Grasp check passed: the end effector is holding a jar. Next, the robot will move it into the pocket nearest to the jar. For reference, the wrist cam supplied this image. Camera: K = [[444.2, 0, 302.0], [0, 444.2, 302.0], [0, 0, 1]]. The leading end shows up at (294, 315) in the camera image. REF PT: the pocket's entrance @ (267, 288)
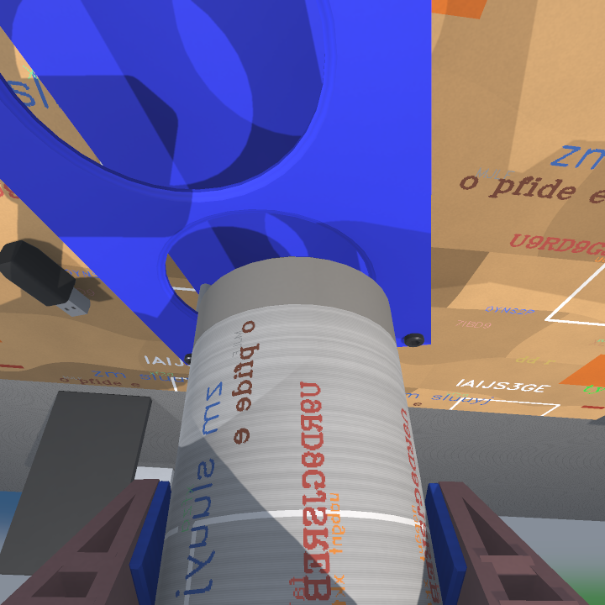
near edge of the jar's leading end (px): (301, 256)
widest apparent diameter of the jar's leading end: 173 px
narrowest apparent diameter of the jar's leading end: 101 px
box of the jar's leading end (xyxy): [207, 256, 380, 358]
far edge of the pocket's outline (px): (266, 337)
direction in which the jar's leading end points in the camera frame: [-0.02, -0.80, 0.61]
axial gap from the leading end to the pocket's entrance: 13 mm
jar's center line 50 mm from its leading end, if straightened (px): (284, 535)
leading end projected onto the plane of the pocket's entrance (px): (296, 273)
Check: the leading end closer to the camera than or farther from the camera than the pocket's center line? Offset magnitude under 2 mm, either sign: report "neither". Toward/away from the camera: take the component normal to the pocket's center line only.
closer
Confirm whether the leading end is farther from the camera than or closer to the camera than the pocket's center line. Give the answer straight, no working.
closer
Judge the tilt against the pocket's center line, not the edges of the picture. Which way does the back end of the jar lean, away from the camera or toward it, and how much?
Toward the camera, 3 degrees.
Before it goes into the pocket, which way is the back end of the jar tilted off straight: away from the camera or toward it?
The back end is tilted 3° toward the camera.
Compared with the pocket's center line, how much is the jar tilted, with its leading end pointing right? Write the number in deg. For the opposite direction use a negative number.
-3
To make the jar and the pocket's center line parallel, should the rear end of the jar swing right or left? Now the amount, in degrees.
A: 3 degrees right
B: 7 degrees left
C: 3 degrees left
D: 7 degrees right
C
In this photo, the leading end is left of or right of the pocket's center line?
right
